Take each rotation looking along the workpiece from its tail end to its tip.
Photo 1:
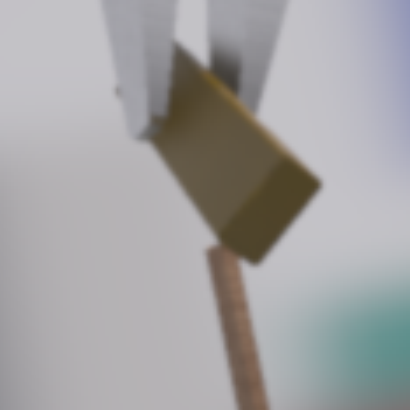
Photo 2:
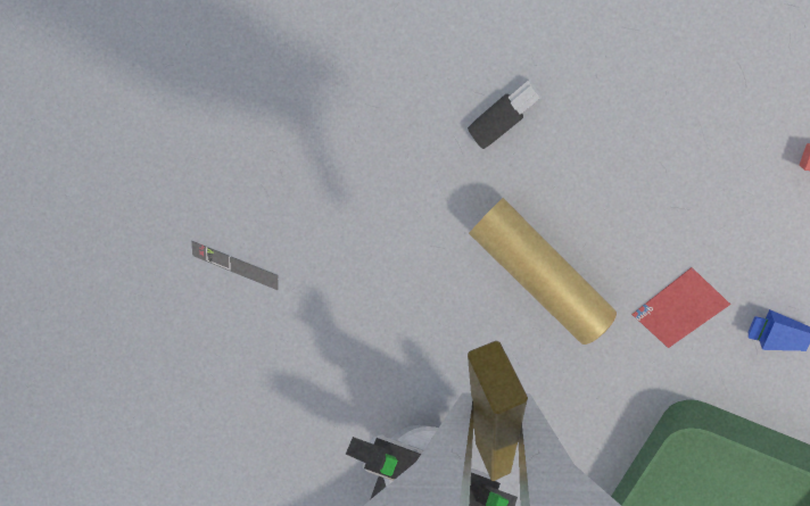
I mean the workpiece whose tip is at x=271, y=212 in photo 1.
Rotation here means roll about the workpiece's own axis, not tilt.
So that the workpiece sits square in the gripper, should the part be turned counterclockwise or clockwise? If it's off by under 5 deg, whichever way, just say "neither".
Clockwise
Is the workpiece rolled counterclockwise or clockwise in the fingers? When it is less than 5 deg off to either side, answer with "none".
Counterclockwise
